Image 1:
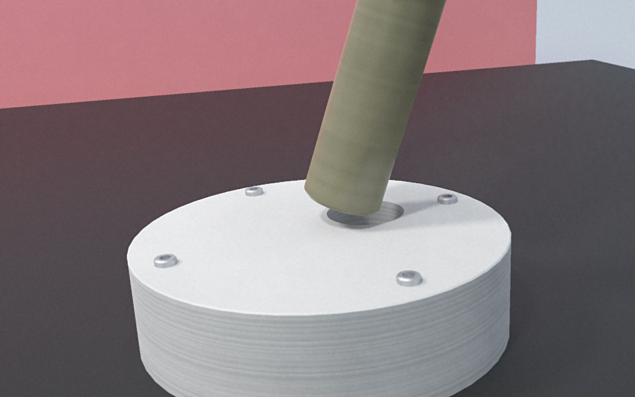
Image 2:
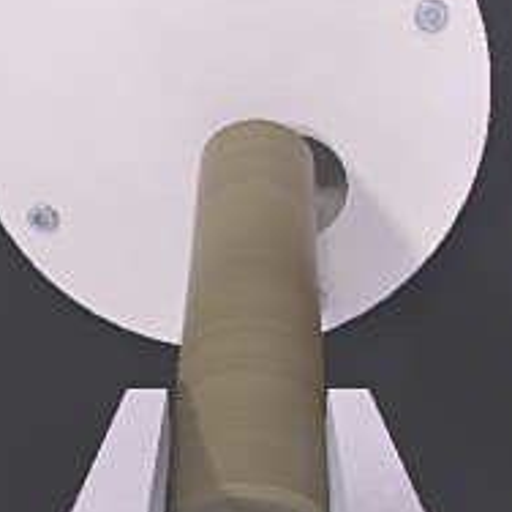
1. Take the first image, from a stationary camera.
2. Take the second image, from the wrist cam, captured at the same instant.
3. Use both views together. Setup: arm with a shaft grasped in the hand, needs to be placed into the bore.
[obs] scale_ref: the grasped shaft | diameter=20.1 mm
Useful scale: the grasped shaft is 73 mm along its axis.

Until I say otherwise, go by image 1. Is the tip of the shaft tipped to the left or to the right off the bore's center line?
Left
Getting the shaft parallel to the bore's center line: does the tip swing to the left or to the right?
Right
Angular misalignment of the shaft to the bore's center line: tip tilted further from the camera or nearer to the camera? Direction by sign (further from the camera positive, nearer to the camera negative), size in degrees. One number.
1
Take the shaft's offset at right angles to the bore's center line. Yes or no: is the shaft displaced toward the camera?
Yes
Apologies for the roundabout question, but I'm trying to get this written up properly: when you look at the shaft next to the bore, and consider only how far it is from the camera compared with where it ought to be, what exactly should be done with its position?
Move it farther from the camera
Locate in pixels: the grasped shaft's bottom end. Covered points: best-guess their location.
[340, 200]
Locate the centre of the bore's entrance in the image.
[365, 212]
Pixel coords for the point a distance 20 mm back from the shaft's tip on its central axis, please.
[363, 126]
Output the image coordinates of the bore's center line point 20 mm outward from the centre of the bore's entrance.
[362, 138]
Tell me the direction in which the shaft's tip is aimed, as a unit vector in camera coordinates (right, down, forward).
[-0.27, 0.92, 0.30]
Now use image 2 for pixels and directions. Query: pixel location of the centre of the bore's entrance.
[292, 189]
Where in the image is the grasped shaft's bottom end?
[256, 164]
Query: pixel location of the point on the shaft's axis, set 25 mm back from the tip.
[254, 261]
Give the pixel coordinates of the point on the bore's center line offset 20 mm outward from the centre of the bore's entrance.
[297, 230]
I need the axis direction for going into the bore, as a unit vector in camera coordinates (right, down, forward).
[0.00, -0.46, 0.89]
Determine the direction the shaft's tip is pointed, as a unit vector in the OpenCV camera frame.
[0.02, -0.72, 0.69]
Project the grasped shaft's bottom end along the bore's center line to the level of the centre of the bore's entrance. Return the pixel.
[256, 154]
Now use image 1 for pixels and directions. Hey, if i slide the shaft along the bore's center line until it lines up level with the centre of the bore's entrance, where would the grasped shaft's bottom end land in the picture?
[341, 221]
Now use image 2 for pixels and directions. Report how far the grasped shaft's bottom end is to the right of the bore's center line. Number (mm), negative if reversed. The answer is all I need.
-6.0
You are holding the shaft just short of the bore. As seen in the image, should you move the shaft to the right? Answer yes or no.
Yes
